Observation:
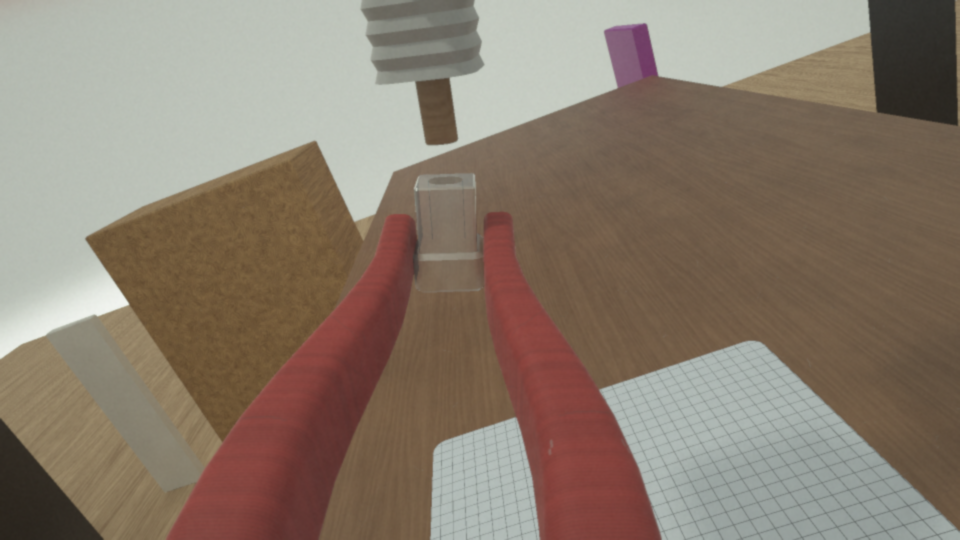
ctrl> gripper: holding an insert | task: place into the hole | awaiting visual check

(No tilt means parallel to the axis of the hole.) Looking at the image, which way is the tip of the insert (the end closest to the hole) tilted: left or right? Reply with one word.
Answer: right
